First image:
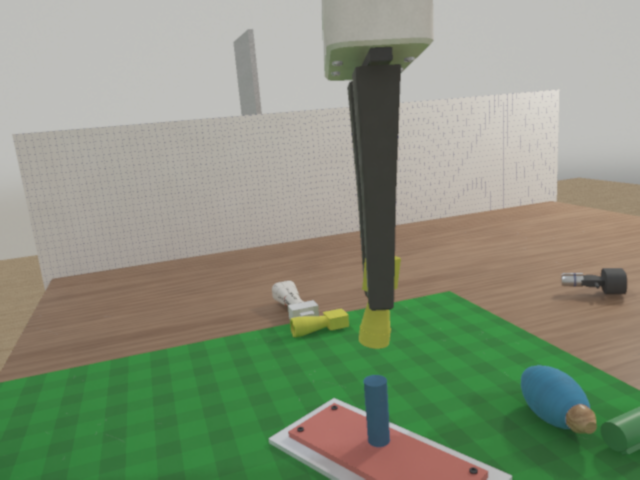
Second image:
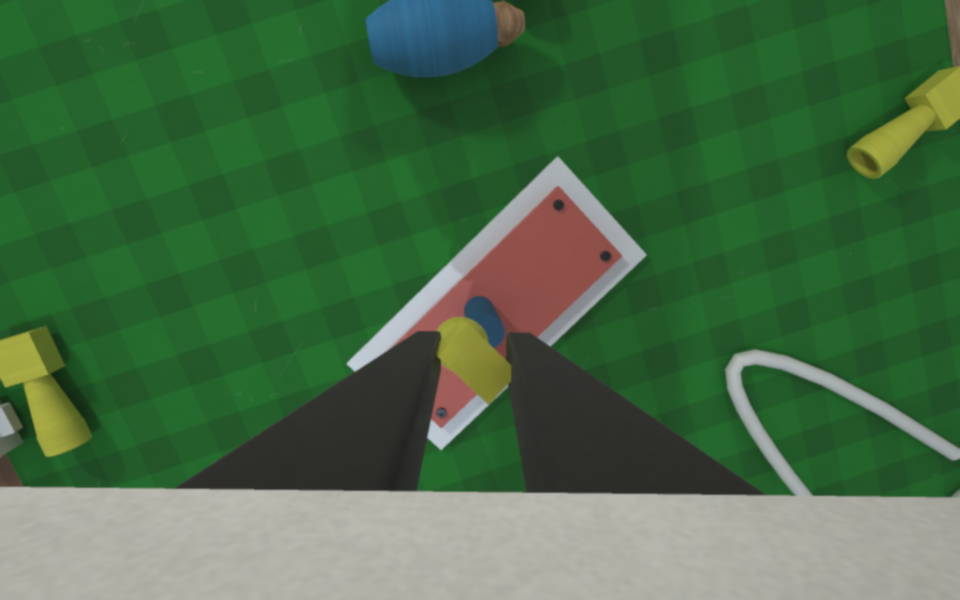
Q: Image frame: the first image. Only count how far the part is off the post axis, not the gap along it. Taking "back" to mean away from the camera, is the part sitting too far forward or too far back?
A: too far back
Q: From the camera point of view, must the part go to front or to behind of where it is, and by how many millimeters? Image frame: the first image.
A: To front, 11.2 mm
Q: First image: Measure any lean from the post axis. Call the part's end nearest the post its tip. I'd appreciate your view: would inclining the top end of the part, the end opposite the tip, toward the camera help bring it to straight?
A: No
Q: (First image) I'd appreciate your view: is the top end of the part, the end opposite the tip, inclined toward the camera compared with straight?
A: Yes
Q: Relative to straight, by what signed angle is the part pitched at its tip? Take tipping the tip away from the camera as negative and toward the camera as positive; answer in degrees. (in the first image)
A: -2°
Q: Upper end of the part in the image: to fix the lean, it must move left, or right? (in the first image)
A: left
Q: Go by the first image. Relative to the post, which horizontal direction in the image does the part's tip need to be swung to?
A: Right
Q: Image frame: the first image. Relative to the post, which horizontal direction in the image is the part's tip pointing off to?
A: Left
